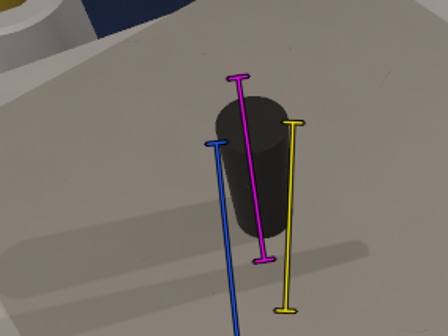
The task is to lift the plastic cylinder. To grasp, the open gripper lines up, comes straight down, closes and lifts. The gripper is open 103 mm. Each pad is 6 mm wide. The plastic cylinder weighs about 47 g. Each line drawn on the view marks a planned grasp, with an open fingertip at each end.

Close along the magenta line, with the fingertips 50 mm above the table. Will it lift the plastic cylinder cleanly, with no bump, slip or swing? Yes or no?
Yes
